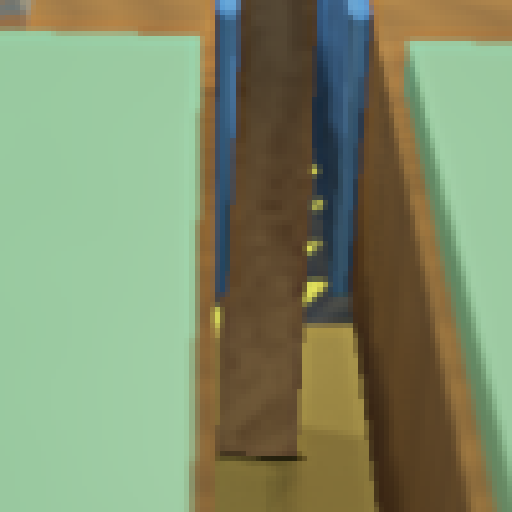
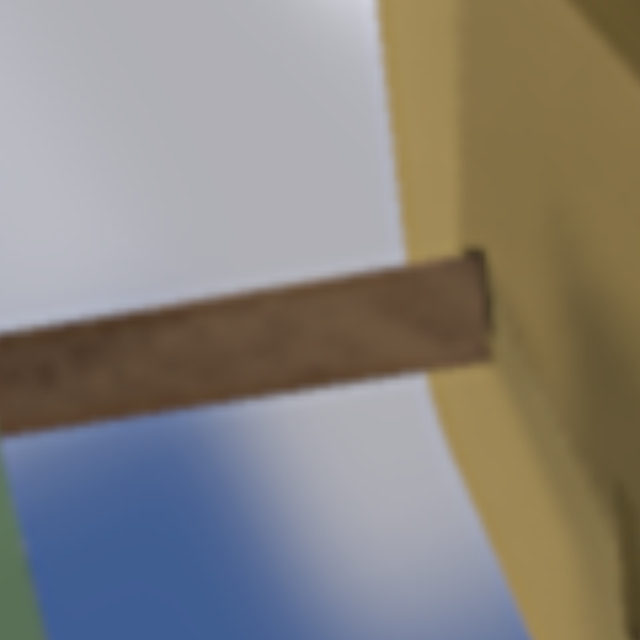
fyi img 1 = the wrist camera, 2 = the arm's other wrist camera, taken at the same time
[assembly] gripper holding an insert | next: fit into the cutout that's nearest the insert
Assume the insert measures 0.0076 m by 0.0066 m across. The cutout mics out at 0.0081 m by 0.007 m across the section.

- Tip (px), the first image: [255, 441]
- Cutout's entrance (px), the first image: [256, 443]
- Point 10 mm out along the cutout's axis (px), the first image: [260, 353]
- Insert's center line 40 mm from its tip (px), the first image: [271, 44]
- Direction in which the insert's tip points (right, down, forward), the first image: [-0.03, 0.97, 0.25]
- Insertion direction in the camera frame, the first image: [-0.03, 0.97, 0.25]
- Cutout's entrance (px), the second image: [478, 290]
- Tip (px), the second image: [475, 291]
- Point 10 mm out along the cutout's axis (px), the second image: [307, 318]
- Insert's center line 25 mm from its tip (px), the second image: [61, 359]
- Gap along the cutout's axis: 0.2 mm
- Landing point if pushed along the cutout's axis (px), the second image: [478, 290]
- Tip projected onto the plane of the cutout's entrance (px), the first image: [255, 443]
